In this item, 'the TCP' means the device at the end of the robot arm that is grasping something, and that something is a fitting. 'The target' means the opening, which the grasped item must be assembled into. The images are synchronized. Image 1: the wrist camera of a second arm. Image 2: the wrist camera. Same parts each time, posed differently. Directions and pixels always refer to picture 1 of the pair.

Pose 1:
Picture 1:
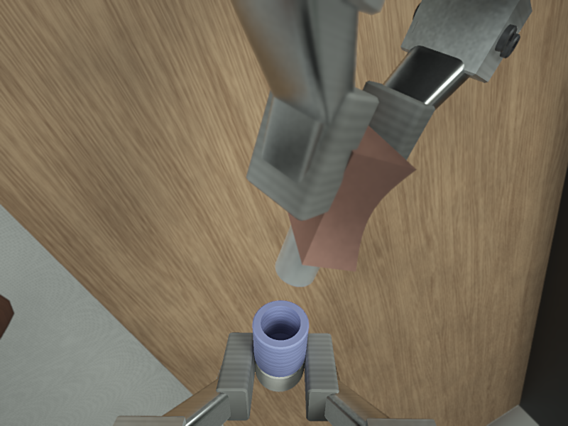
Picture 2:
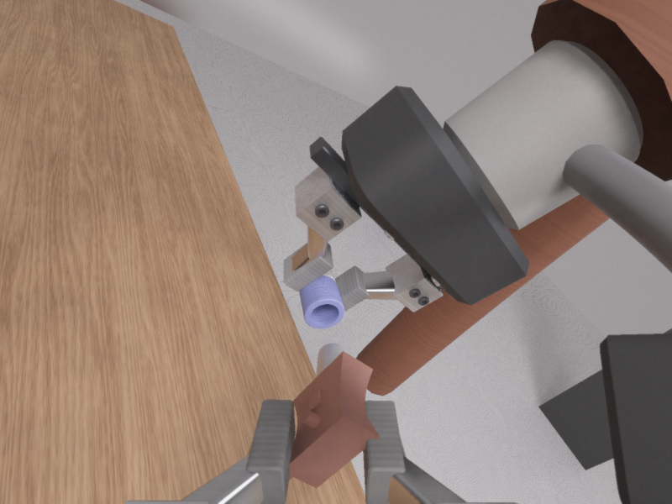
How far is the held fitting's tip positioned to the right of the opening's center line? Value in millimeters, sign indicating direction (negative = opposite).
3.1

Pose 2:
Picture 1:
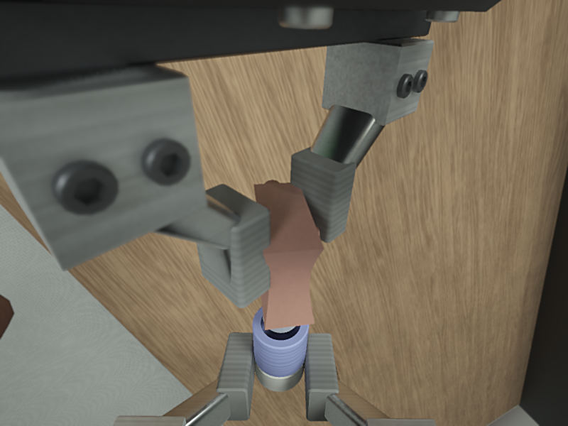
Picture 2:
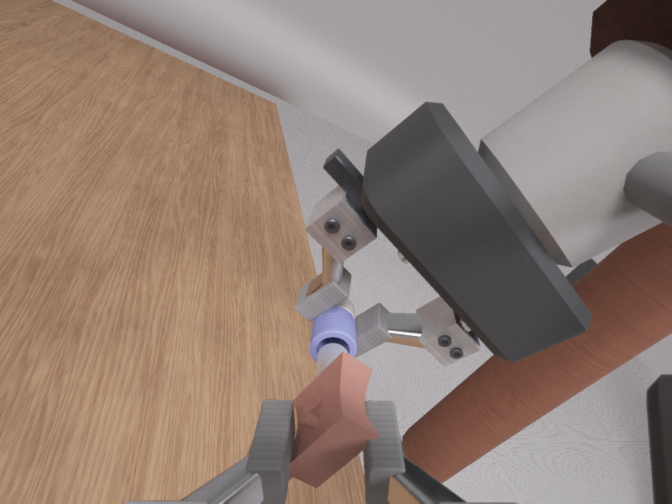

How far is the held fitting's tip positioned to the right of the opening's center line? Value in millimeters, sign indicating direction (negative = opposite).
0.0

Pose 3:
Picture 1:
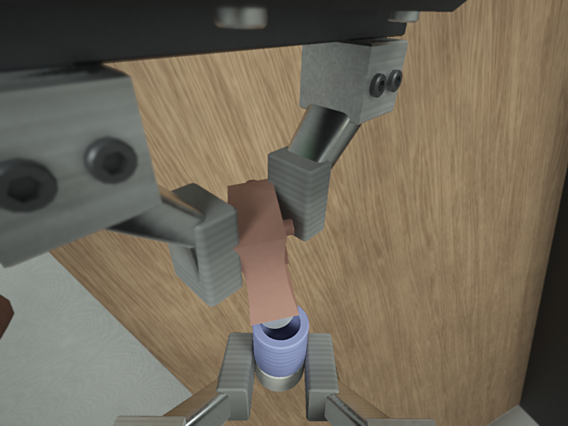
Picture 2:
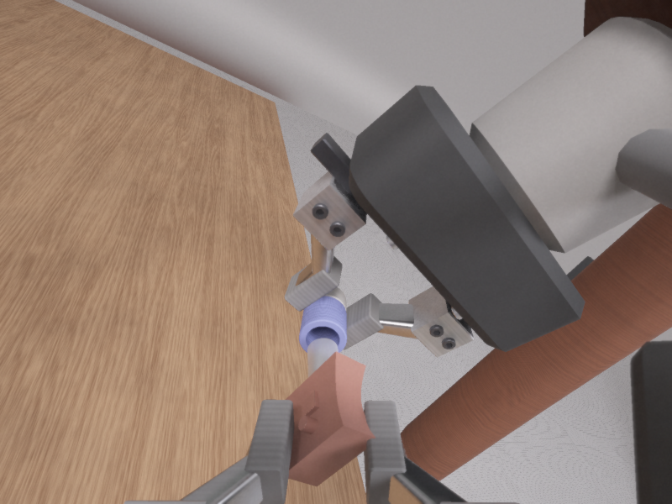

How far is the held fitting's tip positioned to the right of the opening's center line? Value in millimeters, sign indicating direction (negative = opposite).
-1.3
